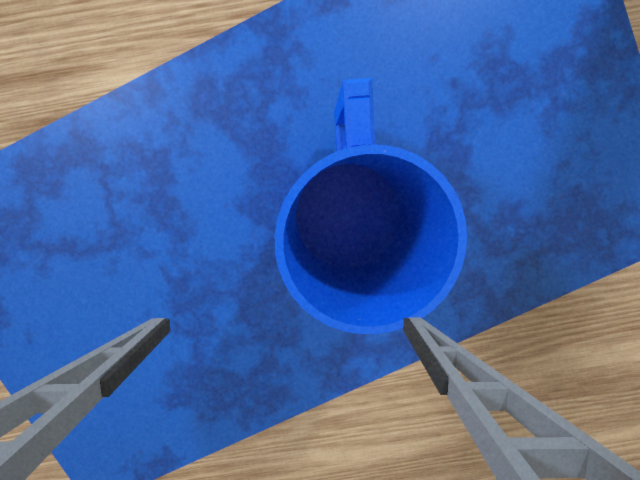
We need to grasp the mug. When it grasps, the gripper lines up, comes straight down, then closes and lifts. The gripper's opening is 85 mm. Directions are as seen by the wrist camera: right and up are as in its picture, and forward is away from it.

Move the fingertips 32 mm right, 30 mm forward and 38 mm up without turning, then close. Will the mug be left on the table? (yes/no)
no
